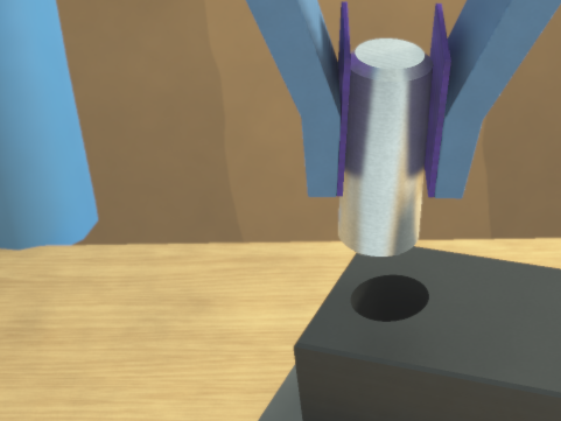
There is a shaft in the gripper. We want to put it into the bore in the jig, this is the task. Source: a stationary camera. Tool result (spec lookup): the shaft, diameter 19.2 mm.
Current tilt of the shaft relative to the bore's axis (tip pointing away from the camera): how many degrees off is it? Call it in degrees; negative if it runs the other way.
1

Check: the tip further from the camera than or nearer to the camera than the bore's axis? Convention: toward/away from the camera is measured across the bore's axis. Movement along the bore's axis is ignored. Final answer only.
Nearer

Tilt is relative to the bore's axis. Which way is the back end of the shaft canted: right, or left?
It's canted right.

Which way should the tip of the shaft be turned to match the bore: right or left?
Right

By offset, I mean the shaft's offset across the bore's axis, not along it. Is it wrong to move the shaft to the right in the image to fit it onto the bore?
No

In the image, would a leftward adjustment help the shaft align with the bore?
No

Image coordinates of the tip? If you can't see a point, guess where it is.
x=377, y=240

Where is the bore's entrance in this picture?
x=389, y=297

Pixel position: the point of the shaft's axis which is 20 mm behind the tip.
x=382, y=168

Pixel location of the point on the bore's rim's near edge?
x=391, y=321

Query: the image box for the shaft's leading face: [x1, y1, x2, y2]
[346, 222, 409, 258]

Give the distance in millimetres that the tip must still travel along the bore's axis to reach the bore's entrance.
18 mm

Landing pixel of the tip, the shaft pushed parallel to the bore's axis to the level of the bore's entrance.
x=382, y=302

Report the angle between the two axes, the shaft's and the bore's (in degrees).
7
